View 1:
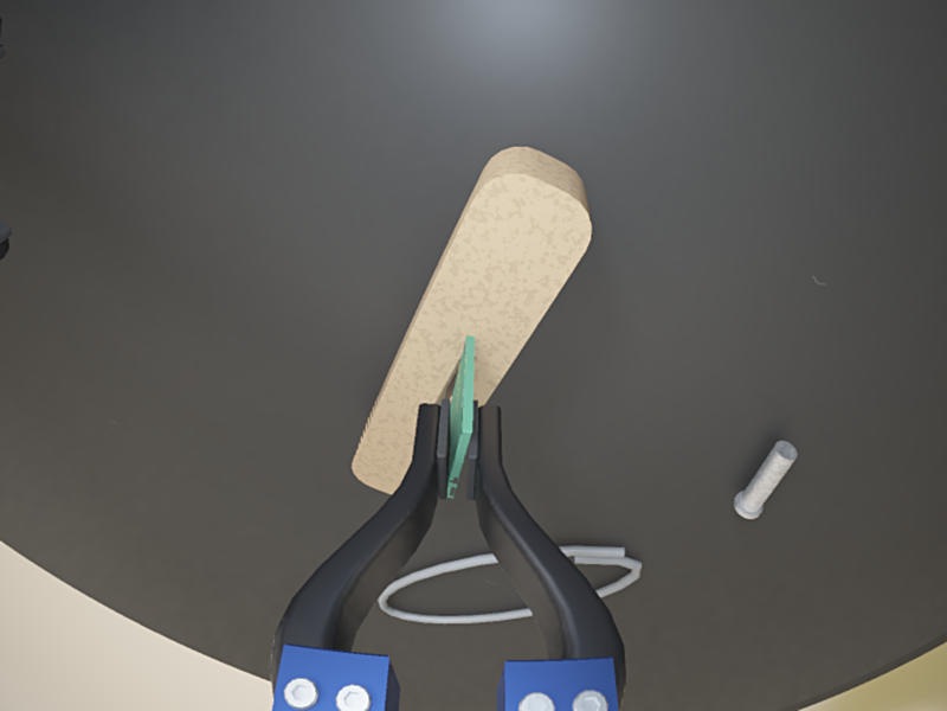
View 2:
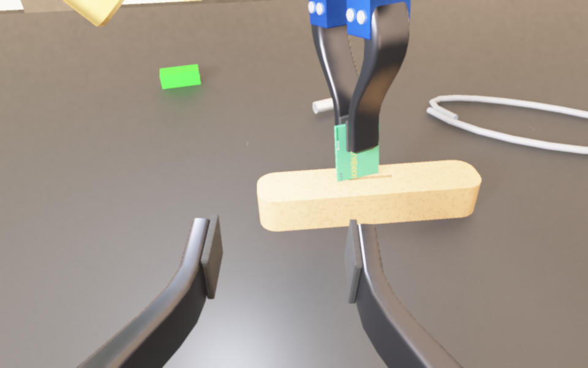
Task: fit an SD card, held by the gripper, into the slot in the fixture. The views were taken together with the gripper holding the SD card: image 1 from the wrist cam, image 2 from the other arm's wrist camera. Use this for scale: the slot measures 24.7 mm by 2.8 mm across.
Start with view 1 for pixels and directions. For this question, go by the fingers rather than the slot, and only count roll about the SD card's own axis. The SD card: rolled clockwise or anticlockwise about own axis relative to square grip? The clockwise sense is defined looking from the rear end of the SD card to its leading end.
clockwise
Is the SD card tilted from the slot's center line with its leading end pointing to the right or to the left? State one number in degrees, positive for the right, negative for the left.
-6.2
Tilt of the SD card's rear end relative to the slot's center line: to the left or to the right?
right
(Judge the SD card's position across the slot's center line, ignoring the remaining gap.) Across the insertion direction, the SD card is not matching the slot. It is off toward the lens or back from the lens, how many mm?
Toward the lens, 6.9 mm.
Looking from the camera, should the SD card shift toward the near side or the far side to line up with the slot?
Far side
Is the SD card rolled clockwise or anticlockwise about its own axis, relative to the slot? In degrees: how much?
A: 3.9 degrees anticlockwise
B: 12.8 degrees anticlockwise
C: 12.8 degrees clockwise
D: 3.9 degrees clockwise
B
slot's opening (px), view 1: (451, 387)
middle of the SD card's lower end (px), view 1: (462, 371)
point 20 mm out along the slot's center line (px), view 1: (439, 442)
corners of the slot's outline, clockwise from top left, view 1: (464, 354), (474, 358), (440, 416), (431, 413)
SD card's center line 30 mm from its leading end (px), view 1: (457, 460)
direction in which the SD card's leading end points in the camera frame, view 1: [0.02, -0.64, 0.77]
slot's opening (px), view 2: (370, 176)
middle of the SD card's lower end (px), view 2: (357, 176)
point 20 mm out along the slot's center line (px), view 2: (372, 145)
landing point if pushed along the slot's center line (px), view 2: (357, 177)
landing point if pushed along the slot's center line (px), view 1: (462, 370)
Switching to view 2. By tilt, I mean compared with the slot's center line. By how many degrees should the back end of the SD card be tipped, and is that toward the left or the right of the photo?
3.4°, toward the right.
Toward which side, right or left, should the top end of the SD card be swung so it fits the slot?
right
